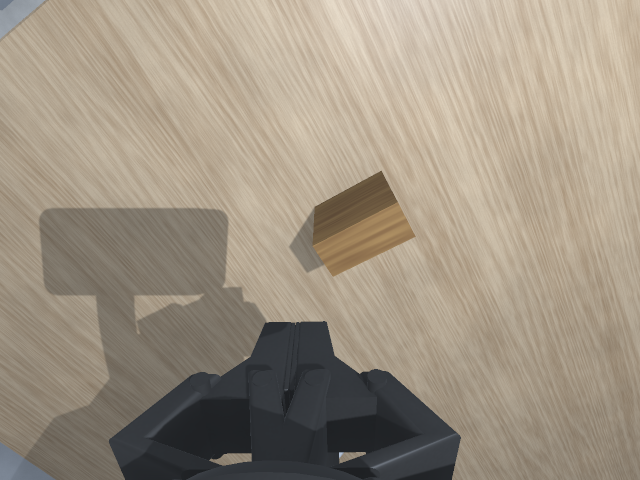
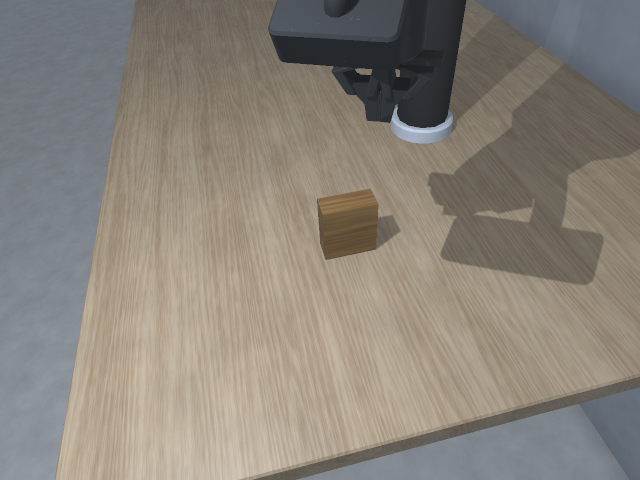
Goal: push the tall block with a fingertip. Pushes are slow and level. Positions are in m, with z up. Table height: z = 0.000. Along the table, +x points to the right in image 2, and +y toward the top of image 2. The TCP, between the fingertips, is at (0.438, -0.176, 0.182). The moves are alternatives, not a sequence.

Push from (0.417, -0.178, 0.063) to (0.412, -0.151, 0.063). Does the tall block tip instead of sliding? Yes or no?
Yes

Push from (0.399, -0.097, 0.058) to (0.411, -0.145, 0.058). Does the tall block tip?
Yes

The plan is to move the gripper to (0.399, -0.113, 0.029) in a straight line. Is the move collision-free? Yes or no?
No
